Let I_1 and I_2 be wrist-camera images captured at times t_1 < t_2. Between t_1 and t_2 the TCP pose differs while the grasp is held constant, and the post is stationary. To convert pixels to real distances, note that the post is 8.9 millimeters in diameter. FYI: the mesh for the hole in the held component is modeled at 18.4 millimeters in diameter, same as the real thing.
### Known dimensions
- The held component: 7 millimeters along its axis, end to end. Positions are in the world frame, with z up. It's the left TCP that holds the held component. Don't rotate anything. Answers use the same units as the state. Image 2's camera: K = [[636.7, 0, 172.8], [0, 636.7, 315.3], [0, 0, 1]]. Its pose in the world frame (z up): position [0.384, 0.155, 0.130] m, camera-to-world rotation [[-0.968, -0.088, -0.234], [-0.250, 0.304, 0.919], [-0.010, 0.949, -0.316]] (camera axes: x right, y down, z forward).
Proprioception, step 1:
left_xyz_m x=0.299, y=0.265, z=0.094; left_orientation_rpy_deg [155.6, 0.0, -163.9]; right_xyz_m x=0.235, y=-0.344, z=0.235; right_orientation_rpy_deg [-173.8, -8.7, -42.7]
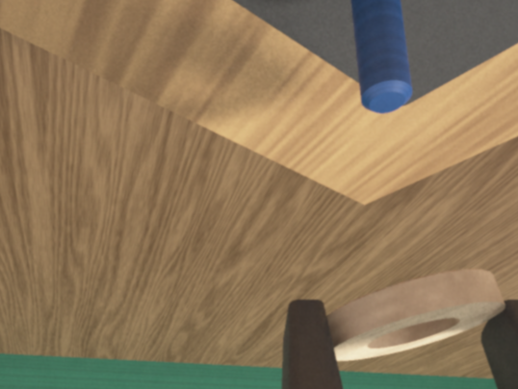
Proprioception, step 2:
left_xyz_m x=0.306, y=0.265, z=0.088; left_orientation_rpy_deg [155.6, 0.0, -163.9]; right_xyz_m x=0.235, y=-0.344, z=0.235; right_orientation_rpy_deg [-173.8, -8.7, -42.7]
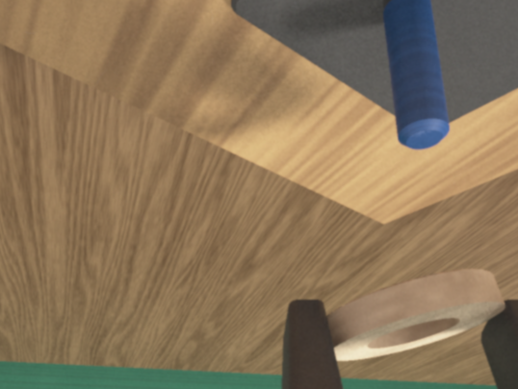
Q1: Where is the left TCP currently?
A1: x=0.306, y=0.265, z=0.088
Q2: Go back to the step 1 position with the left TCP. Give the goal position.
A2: x=0.299, y=0.265, z=0.094
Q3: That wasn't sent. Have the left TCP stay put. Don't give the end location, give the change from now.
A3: x=0.000, y=0.000, z=0.000
